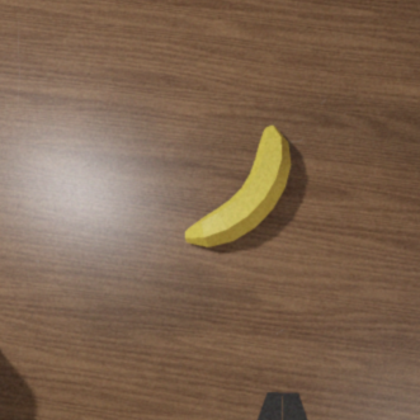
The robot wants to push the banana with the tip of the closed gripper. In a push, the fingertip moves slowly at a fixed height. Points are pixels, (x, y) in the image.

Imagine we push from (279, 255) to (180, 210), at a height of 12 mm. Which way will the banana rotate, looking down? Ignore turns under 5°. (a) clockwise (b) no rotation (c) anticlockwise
a

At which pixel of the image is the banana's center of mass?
(250, 193)

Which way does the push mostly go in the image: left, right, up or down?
left
